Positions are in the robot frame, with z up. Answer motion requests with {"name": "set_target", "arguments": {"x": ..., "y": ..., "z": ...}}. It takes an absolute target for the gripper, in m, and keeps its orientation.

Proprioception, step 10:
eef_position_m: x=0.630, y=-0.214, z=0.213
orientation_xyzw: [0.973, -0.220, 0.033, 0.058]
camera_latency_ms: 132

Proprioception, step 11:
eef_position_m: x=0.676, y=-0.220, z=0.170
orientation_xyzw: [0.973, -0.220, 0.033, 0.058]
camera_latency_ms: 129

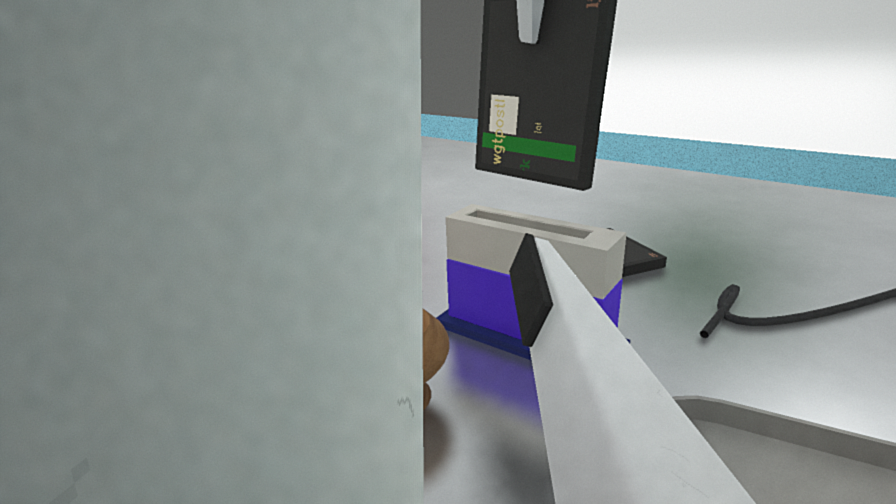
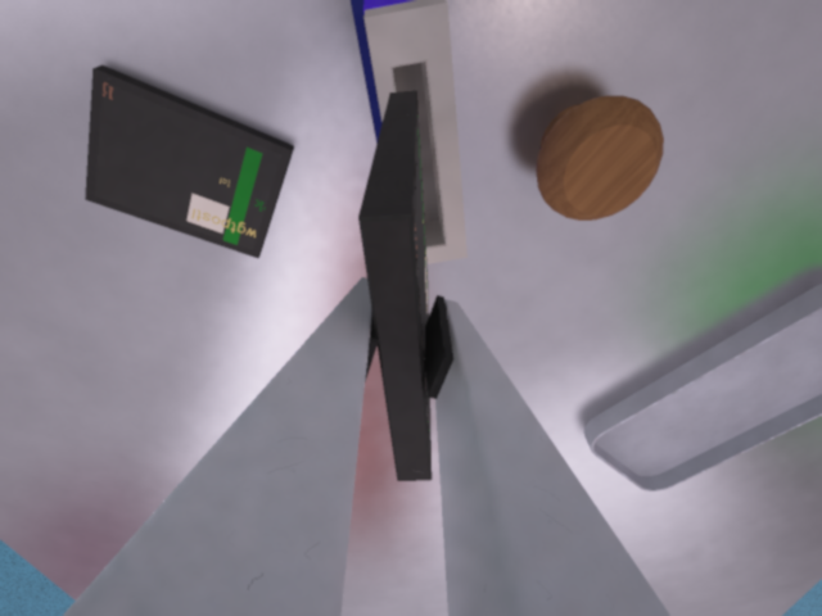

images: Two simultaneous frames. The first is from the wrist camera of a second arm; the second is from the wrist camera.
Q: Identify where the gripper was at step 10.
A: x=0.630, y=-0.214, z=0.213
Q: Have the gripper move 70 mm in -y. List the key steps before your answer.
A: Now at x=0.676, y=-0.220, z=0.170
Move by x=0.000, y=-0.070, z=0.000
x: 0.676 + 0.000 = 0.676
y: -0.220 - 0.070 = -0.290
z: 0.170 + 0.000 = 0.170
So: {"name": "set_target", "arguments": {"x": 0.676, "y": -0.290, "z": 0.170}}
